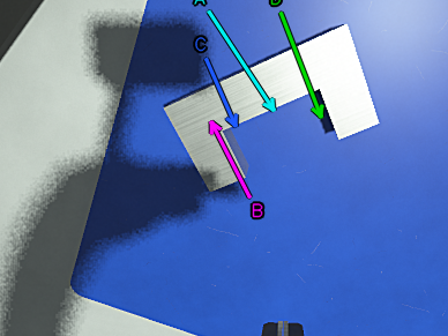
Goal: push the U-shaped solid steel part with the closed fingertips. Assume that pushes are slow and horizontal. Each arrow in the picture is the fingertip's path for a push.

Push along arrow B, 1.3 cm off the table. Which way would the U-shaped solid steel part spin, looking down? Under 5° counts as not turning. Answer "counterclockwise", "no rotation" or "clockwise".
clockwise
